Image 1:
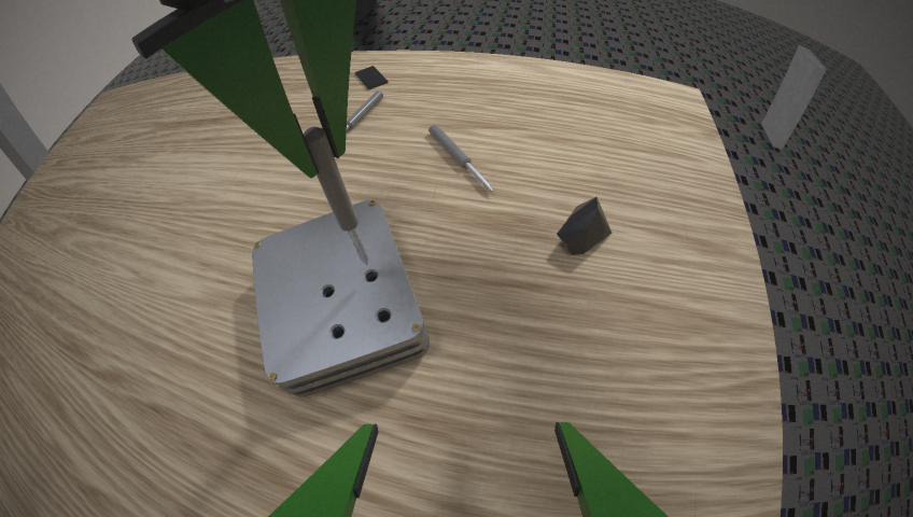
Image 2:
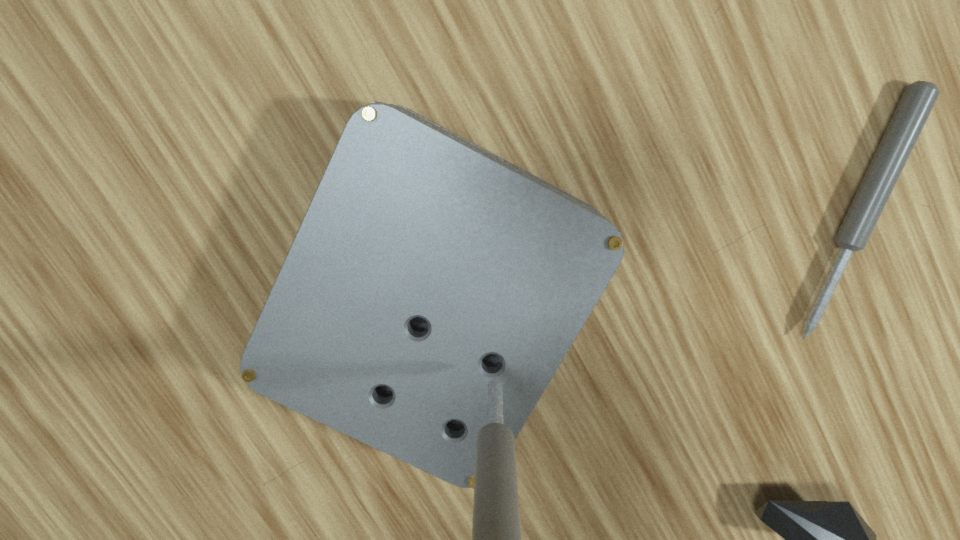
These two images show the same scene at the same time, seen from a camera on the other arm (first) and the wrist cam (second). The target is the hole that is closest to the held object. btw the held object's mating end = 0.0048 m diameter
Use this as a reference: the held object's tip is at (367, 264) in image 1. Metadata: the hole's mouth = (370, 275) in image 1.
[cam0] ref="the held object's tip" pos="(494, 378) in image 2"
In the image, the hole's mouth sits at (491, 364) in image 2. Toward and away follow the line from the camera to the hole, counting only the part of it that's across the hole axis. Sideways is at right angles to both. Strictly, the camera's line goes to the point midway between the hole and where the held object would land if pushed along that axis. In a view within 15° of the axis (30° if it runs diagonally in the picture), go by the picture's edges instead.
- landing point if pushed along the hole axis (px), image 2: (494, 364)
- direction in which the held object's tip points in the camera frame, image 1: [0.05, 0.54, 0.84]
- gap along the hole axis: 11.7 mm
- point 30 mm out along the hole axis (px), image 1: (358, 248)
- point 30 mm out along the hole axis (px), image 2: (491, 403)
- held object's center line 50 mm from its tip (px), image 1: (343, 211)

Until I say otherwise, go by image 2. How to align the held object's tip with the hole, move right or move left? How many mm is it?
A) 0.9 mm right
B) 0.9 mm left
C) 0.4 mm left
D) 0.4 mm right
B
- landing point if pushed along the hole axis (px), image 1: (371, 274)
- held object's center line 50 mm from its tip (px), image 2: (495, 459)
